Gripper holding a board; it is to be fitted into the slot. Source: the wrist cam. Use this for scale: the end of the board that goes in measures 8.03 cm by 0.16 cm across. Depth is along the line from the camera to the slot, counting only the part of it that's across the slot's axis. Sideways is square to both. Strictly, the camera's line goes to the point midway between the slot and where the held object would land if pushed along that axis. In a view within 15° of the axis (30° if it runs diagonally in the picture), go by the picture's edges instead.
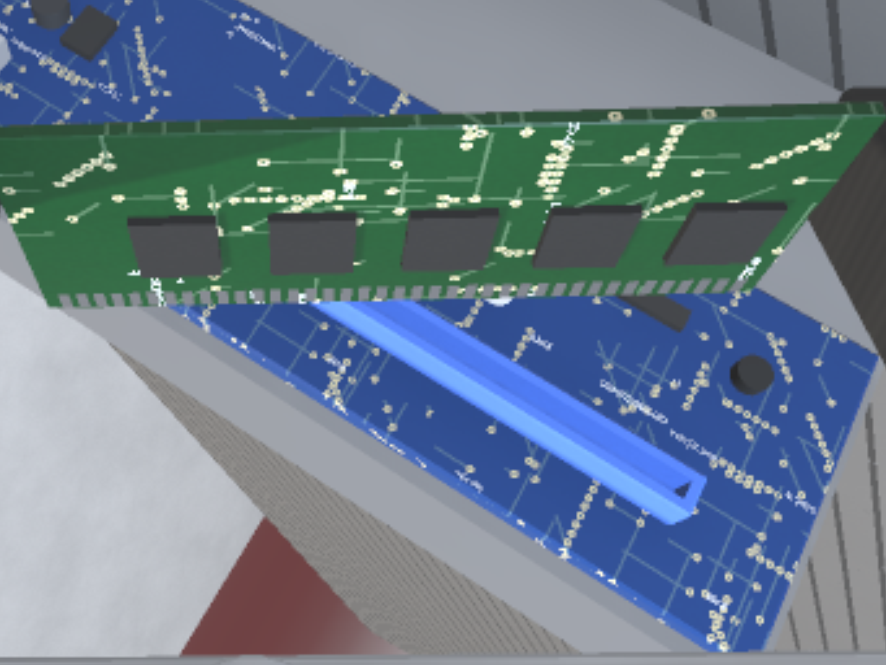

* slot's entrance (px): (392, 310)
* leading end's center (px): (396, 294)
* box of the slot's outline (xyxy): [131, 148, 686, 495]
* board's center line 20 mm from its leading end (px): (409, 213)
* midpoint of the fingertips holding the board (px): (409, 143)
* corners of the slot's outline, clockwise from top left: (143, 148), (686, 476), (677, 495), (131, 162)
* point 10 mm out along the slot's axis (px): (404, 283)
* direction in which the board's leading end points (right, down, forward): [0.04, 0.54, 0.84]
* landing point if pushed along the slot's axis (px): (380, 332)

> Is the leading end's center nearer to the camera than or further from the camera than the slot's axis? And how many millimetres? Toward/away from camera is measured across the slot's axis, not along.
nearer, 3.5 mm

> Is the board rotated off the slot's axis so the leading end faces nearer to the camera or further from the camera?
nearer

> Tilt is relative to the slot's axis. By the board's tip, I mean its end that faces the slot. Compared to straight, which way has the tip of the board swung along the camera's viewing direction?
Toward the camera

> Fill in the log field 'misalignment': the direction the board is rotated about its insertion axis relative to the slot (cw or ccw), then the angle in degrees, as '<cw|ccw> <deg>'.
ccw 33

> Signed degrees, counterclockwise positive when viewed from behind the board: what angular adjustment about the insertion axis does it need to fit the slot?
-33

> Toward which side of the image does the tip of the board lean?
Right

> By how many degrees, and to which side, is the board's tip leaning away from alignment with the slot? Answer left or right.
5 degrees, right
